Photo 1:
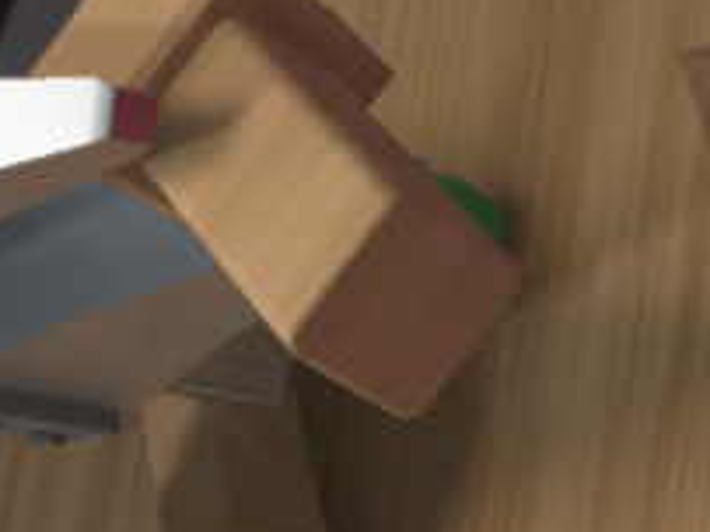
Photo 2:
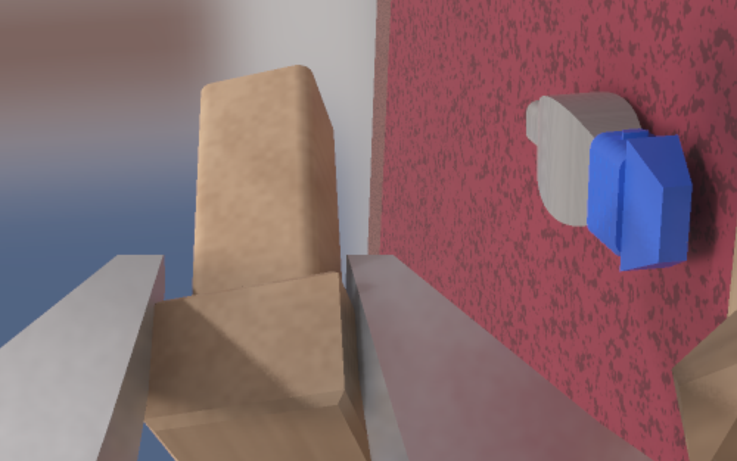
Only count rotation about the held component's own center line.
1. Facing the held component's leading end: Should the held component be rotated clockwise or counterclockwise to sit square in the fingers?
Counterclockwise
